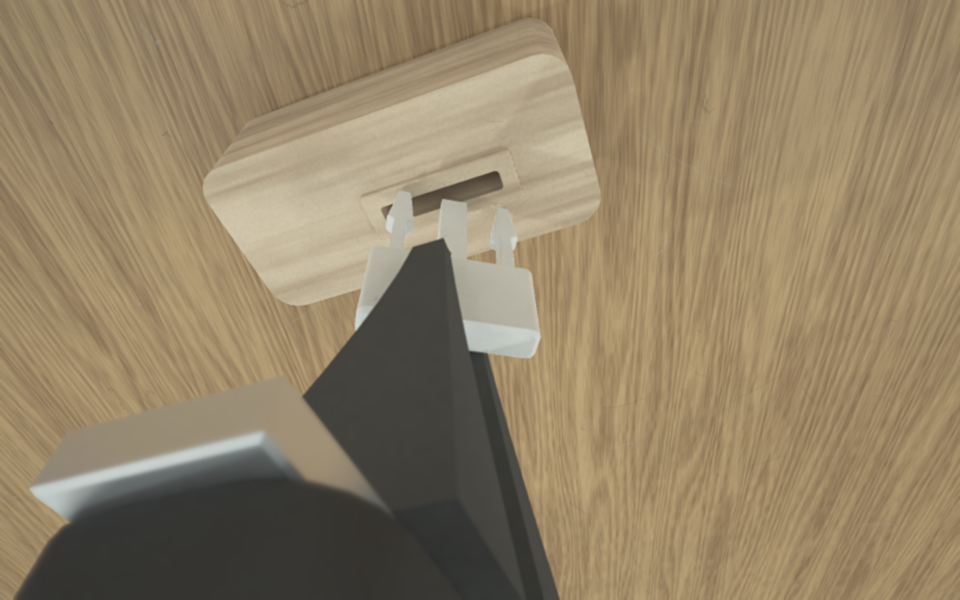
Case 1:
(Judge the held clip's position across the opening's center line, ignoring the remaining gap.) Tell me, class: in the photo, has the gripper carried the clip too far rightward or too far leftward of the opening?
It has carried it too far rightward.

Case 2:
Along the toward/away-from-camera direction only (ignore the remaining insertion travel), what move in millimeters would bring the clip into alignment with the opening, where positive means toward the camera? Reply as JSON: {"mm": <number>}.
{"mm": 1.4}

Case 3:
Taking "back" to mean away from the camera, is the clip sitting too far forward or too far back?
too far back

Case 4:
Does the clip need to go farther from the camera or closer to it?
Closer to the camera, by 1.4 mm.

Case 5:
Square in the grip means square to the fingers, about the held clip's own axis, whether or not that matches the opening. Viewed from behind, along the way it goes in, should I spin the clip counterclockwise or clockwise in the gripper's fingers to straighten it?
counterclockwise

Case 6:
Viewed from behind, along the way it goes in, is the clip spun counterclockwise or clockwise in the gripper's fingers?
clockwise

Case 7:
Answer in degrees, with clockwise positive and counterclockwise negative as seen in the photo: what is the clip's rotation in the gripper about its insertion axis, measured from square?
+31°

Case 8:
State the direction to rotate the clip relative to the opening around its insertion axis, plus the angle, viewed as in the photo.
counterclockwise, 31°

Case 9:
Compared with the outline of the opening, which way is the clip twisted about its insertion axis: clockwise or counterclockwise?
It's twisted clockwise.

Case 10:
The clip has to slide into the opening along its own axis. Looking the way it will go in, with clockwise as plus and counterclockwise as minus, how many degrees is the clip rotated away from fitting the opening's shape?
+31°
